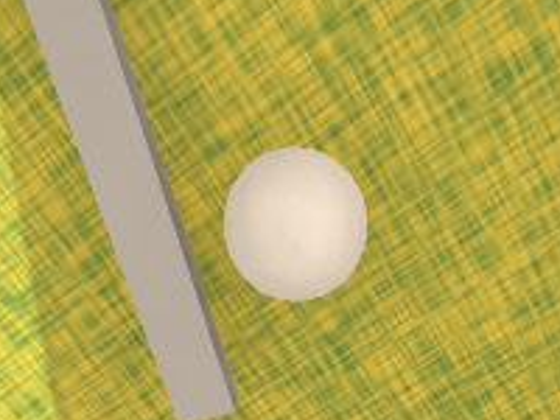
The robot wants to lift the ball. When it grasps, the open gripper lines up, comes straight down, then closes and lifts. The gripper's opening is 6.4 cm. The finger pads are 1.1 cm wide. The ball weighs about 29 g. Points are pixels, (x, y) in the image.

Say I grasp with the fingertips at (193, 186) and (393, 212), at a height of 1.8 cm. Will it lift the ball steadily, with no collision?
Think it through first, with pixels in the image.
Way in: clear.
The fingers overlap it by 2.7 cm from their tips.
Width at the pads: 4.4 cm
Once gripped, the pads press on it about 10° from head-on.
Weight: about 29 g
Center of mass: (295, 227), 0.8 cm horizontally from the middle of where it's gripped
The pads can hold that.
Answer: Yes
